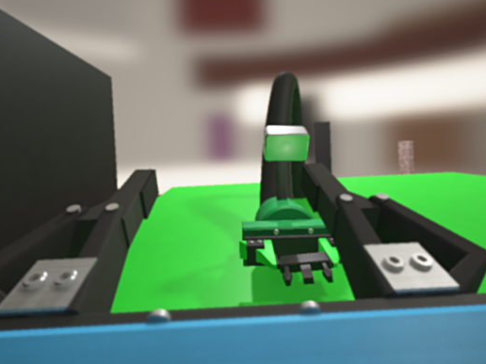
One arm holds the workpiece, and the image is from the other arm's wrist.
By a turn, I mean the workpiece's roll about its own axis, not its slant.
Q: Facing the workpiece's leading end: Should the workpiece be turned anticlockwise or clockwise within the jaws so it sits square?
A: Clockwise

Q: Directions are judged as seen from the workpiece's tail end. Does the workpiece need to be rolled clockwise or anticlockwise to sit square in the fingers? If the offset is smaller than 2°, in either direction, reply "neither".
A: Anticlockwise

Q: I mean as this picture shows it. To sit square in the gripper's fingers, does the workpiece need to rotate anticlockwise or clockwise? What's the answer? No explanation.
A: Clockwise
